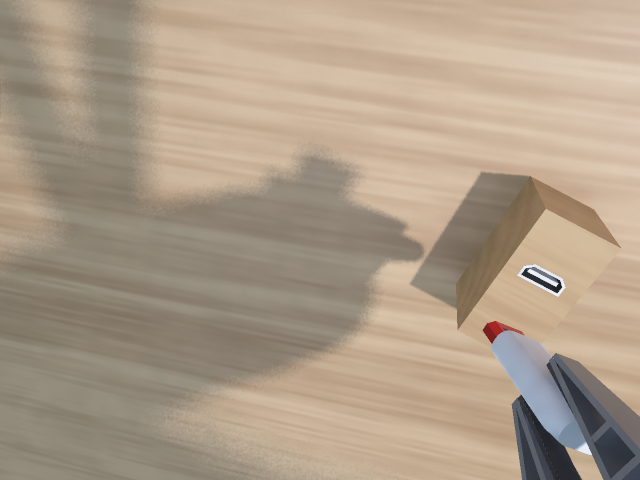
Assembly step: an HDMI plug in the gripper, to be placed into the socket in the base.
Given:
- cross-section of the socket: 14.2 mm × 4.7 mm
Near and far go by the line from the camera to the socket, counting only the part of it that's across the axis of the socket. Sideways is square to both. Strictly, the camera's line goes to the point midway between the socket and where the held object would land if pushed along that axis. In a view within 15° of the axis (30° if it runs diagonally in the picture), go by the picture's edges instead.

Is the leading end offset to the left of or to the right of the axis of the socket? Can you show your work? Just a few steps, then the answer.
Leading end at (504, 331), socket at (543, 278)
Gap along the axis ≈ 26.7 mm
Pushed straight in, it lands at (497, 291)
Its miss has a component of 47.5 px to the left
Scale that way ≈ 3.02 px/mm
Offset = 47.5 / 3.02 = 15.7 mm
So: left
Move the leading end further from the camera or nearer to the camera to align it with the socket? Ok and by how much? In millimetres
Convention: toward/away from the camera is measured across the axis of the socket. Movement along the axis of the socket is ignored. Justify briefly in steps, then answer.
Leading end at (504, 331), socket at (543, 278)
Gap along the axis ≈ 26.7 mm
Pushed straight in, it lands at (497, 291)
Its miss has a component of 2.8 px further from the camera
Scale that way ≈ 2.56 px/mm
Offset = 2.8 / 2.56 = 1.1 mm
So: 1.1 mm nearer
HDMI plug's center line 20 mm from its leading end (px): (532, 368)
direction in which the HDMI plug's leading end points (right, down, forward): [-0.09, -0.38, 0.92]
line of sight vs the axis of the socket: 28 degrees
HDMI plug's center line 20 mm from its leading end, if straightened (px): (511, 369)
